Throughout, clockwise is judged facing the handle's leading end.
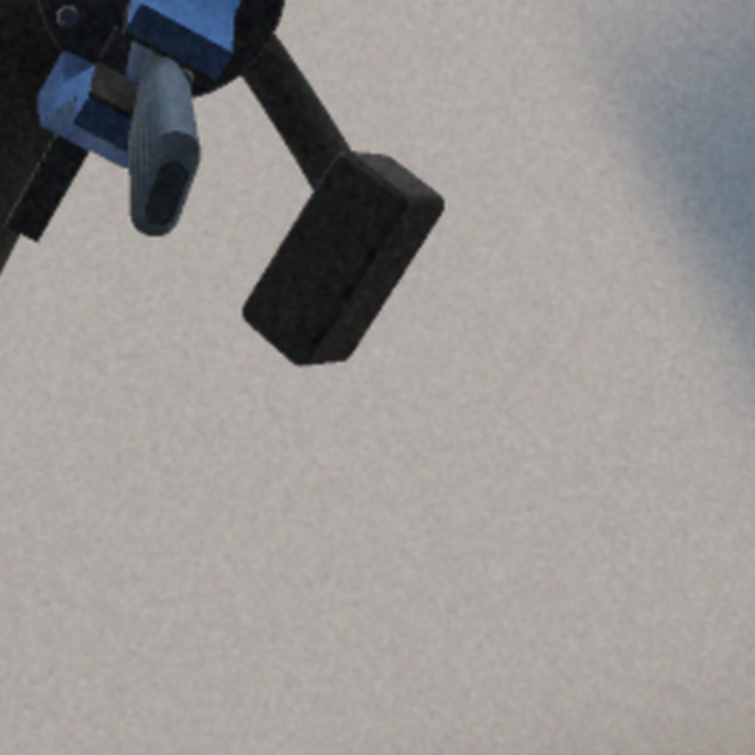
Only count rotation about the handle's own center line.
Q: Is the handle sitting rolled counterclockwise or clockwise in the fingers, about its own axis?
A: counterclockwise
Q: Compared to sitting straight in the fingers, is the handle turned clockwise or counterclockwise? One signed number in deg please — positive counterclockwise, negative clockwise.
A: 10
